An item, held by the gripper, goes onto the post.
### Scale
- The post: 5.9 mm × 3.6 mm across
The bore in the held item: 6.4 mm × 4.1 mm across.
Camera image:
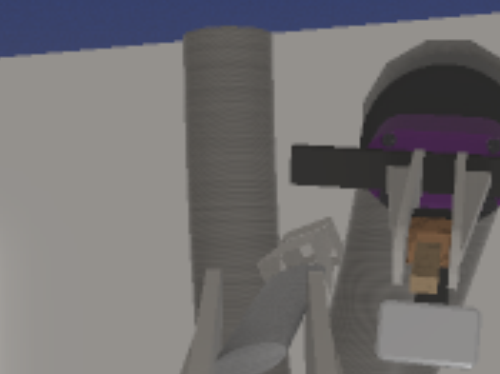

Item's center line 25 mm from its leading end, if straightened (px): (295, 277)
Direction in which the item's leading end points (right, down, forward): [0.18, -0.25, 0.95]
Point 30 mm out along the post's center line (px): (417, 328)

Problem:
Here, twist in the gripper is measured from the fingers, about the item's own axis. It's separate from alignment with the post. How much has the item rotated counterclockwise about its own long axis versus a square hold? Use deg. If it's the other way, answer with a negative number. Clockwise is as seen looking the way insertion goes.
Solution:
24
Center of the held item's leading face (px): (314, 242)
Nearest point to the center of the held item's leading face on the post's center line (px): (418, 322)
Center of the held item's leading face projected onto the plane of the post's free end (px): (331, 213)
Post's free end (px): (423, 284)

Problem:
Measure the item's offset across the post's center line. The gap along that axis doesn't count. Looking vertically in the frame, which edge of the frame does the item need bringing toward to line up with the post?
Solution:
The bottom edge

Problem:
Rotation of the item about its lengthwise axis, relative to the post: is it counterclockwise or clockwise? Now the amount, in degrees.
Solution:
25° counterclockwise

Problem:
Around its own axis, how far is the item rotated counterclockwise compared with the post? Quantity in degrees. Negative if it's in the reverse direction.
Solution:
25
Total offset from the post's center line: 25 mm
